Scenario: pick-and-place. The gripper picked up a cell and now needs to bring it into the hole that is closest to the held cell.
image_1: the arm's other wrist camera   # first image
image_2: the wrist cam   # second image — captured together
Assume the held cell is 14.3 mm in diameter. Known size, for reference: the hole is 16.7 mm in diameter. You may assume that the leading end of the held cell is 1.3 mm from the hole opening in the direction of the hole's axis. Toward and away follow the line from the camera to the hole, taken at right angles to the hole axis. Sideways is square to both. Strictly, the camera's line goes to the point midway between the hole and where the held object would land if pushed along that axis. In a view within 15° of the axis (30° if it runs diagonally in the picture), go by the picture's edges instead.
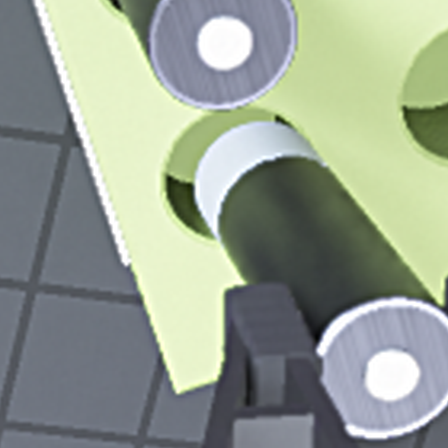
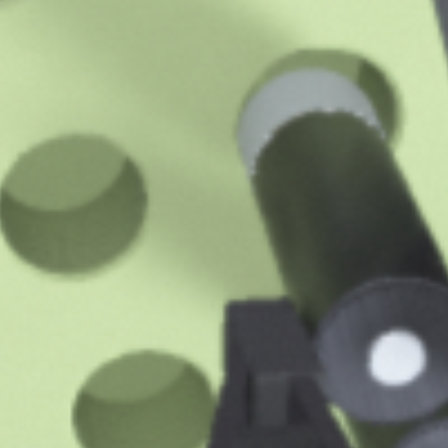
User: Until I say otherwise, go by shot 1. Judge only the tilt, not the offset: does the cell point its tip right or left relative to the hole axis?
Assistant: left

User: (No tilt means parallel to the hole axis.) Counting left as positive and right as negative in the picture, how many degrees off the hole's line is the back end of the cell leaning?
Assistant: -2°
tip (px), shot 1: (256, 180)
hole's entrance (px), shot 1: (238, 177)
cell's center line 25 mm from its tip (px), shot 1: (315, 264)
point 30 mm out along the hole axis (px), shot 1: (295, 286)
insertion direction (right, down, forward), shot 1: [-0.01, -0.46, 0.89]
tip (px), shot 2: (305, 130)
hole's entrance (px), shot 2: (320, 125)
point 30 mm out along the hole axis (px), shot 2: (383, 238)
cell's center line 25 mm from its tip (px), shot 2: (344, 230)
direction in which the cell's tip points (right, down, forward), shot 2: [0.05, -0.50, 0.87]
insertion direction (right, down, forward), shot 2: [0.02, -0.48, 0.88]
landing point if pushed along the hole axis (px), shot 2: (302, 126)
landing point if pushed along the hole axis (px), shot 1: (254, 176)

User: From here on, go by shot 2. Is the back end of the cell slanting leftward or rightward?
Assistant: It slants leftward.

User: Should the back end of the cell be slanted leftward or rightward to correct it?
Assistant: It should be slanted rightward.
